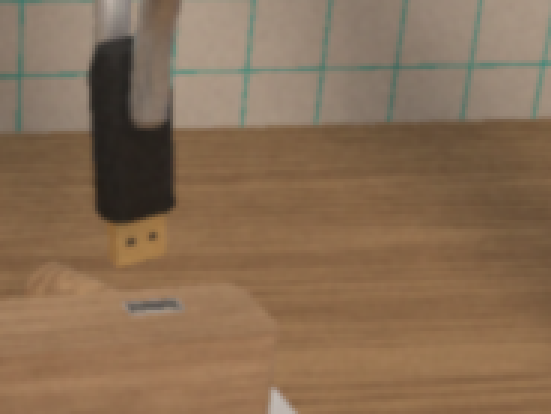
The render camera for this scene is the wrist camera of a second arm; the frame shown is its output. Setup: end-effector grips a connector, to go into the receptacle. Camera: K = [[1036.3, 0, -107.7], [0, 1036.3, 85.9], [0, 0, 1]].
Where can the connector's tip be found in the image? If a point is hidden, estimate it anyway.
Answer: (137, 257)
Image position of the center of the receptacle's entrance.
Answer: (153, 306)
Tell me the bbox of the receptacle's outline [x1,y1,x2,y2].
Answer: [124, 299, 183, 313]
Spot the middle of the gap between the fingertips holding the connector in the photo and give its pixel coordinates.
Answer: (127, 113)
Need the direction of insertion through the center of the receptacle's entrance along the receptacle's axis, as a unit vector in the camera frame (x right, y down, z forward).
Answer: [0.01, 0.95, 0.30]
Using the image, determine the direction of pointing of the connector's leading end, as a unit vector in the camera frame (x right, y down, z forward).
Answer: [0.12, 0.93, 0.35]
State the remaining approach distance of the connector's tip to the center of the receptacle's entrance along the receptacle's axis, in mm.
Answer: 12.6 mm
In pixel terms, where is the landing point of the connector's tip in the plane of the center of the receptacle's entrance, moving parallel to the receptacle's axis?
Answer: (134, 307)
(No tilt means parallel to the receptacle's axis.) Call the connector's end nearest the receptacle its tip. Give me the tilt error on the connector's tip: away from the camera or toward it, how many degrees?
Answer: Away from the camera, 5°
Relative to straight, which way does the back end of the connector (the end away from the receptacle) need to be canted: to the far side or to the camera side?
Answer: Far side
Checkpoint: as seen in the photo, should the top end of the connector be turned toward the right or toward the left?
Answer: right
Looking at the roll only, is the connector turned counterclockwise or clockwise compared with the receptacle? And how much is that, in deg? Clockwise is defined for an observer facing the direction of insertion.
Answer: Counterclockwise, 8 degrees
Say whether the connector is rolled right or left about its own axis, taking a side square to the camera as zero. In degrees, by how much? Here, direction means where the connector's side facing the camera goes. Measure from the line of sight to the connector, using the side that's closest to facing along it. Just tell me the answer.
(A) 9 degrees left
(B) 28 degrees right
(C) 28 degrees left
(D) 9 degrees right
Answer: B
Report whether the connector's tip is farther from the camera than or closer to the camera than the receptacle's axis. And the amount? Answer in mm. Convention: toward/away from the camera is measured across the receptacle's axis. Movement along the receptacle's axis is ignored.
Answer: Closer, 1.6 mm
